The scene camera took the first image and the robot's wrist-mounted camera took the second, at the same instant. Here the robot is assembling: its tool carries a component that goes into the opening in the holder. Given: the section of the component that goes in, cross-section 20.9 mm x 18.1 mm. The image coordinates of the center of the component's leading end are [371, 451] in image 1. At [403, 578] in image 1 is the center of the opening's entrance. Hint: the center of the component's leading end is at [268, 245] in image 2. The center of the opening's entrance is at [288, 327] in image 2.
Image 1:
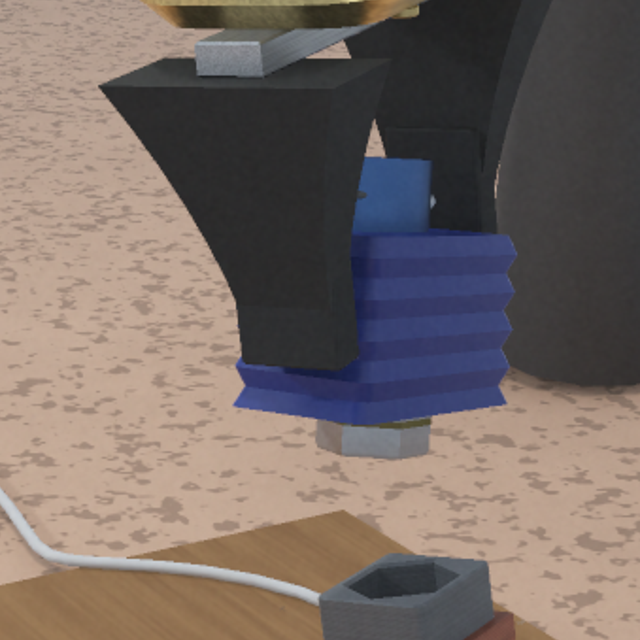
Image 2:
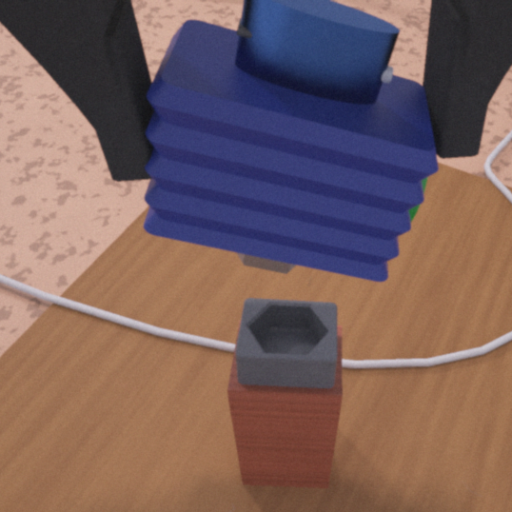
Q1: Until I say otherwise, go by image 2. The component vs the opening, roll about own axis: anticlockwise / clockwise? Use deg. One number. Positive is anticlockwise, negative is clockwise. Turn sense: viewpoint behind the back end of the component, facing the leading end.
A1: +0.4

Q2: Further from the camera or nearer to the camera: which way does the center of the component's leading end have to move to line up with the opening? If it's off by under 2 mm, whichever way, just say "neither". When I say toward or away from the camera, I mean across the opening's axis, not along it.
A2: neither

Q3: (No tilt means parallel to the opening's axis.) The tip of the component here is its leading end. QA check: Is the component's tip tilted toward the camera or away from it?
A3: The tip is tilted 6.0° away from the camera.

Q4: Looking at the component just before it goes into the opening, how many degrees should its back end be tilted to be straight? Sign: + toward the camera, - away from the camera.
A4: -6.0°

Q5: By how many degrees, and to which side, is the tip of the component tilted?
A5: 10.9° to the left
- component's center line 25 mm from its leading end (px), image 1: [380, 315]
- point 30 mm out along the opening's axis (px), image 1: [385, 424]
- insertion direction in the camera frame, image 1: [0.11, 0.98, 0.18]
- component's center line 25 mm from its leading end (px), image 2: [289, 154]
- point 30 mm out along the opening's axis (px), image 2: [290, 233]
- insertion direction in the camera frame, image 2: [-0.07, 0.71, 0.70]
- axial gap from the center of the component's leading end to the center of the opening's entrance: 26 mm
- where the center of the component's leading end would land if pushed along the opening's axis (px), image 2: [269, 325]
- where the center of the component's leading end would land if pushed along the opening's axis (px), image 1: [388, 587]
